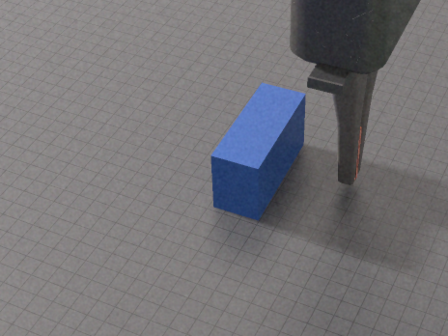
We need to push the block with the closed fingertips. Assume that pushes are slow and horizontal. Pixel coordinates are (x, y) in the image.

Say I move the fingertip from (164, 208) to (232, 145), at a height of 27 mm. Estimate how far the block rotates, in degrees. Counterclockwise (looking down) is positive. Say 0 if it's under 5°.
-9
